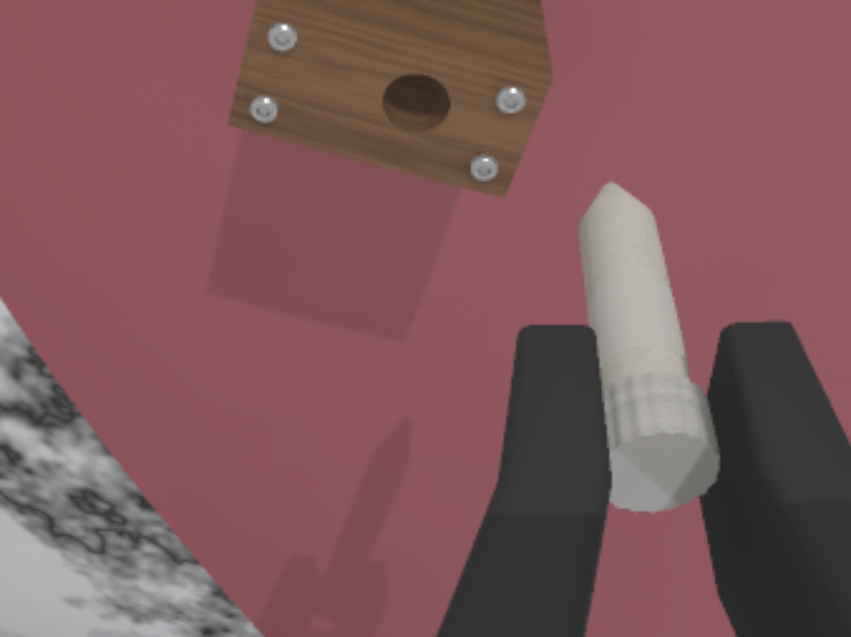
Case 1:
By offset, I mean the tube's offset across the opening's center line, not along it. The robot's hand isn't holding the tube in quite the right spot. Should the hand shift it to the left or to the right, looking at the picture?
It should shift it to the left.
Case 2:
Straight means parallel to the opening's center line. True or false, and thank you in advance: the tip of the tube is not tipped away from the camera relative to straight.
False
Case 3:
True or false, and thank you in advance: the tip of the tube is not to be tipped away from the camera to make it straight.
True
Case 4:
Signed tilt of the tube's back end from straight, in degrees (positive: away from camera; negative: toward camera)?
-2°
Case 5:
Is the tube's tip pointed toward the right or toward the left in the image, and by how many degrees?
Toward the right, 2°
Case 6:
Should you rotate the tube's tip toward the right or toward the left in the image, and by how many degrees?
Toward the left, 2°
